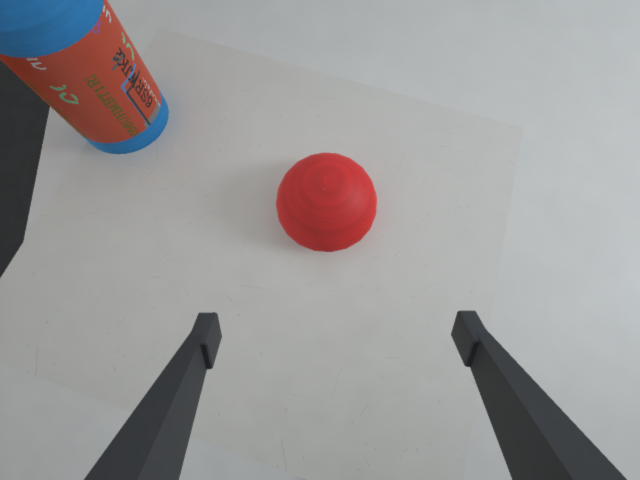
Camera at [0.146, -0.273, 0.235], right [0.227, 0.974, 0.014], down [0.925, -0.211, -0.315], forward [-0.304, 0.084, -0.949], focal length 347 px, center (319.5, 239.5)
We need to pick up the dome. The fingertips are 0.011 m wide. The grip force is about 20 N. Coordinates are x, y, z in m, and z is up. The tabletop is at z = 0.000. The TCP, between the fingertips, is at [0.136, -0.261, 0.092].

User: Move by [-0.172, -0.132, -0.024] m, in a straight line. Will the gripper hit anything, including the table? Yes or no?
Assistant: No

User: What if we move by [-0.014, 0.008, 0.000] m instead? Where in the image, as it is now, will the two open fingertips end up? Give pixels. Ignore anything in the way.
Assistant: [235, 287] and [461, 285]

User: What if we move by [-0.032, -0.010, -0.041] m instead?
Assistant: [212, 276] and [387, 275]
